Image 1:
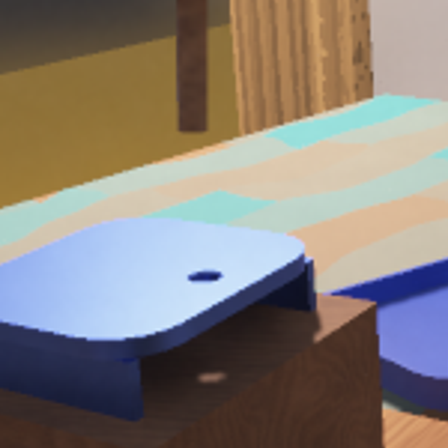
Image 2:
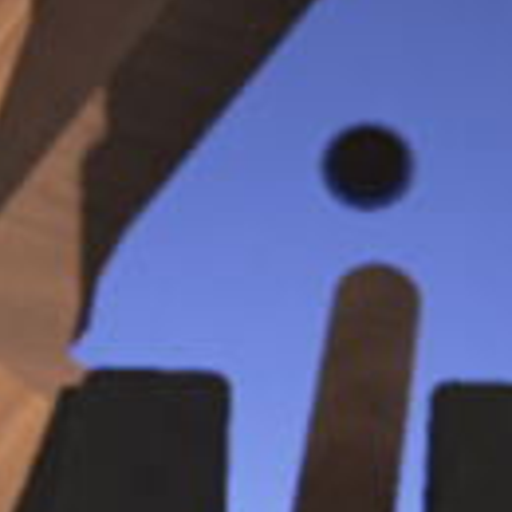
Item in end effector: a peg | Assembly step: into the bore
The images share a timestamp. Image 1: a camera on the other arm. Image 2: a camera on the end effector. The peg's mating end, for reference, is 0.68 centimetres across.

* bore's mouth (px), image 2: (368, 166)
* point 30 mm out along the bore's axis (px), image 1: (194, 147)

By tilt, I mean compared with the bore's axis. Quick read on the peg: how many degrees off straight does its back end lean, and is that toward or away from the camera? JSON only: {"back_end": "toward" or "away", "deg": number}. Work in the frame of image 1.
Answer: {"back_end": "away", "deg": 4}

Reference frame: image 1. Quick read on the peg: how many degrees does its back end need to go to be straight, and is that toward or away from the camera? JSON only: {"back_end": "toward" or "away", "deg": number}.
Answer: {"back_end": "toward", "deg": 4}

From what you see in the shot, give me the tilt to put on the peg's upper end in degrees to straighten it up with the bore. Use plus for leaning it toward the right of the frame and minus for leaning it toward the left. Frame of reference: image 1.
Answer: -5°

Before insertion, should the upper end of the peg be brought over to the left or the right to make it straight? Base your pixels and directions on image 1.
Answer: left
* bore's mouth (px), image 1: (205, 276)
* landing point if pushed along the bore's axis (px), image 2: (367, 166)
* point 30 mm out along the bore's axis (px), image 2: (375, 285)
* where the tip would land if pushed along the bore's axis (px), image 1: (205, 276)
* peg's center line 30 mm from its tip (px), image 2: (346, 492)
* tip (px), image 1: (192, 130)
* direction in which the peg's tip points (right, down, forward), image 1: [0.00, 0.98, 0.19]
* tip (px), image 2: (376, 303)

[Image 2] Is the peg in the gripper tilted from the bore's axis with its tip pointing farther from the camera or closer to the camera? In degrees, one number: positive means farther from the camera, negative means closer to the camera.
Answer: -3

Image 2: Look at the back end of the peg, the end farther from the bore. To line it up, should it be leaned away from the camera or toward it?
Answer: Toward it
